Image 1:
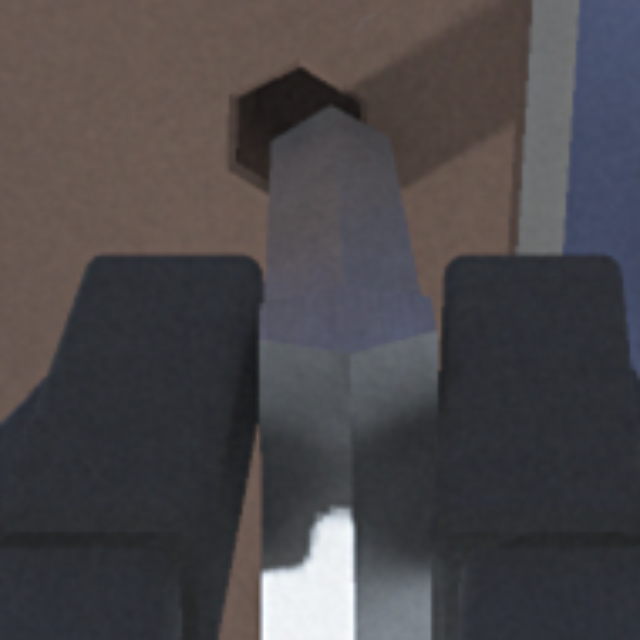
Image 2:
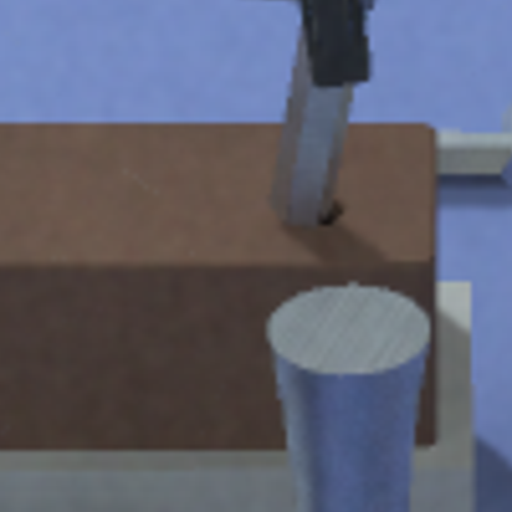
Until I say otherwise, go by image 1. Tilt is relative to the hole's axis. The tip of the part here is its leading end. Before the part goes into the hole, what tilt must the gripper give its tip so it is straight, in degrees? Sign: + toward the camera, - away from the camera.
+10°

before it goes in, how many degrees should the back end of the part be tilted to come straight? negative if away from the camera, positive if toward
-10°

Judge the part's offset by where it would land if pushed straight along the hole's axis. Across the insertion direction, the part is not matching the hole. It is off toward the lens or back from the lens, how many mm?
Back from the lens, 1.3 mm.

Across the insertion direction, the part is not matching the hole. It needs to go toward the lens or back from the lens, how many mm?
Toward the lens, 1.3 mm.

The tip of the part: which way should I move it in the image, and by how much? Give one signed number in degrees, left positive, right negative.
-4°

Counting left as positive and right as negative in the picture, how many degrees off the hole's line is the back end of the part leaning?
-4°

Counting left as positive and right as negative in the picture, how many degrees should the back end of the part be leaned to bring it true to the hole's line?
4°

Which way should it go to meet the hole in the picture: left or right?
Left

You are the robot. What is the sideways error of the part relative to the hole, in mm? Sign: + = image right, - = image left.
+2.5 mm

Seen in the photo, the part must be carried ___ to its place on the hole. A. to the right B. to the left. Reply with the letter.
B

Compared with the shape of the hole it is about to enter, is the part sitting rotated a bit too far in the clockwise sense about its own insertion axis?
No

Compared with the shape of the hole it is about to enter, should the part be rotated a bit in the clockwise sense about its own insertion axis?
Yes
